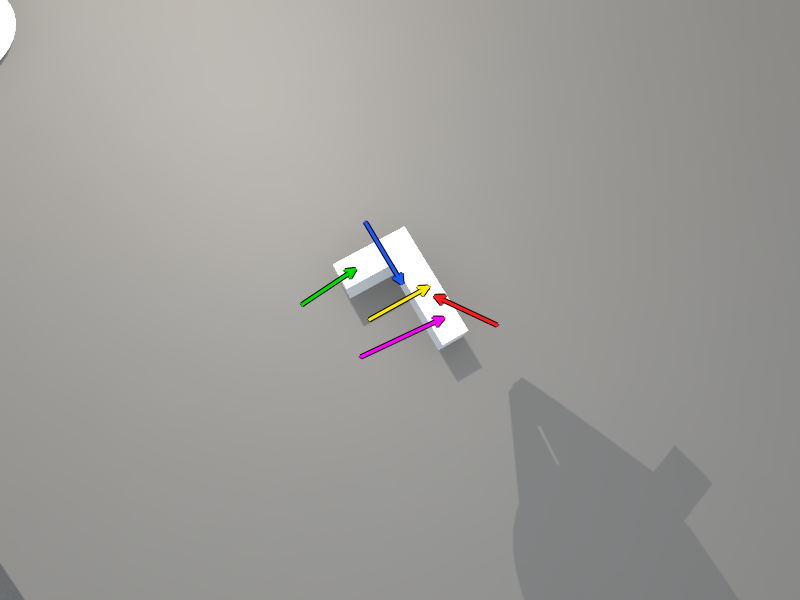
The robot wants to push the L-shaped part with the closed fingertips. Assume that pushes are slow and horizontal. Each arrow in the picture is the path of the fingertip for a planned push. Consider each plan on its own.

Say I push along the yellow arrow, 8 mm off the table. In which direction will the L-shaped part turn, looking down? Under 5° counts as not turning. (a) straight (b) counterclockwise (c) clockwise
b

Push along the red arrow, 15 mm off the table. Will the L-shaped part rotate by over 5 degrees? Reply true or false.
true

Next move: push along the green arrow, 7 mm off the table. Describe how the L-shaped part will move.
It slides, and turns clockwise by about 15° (seen from above).
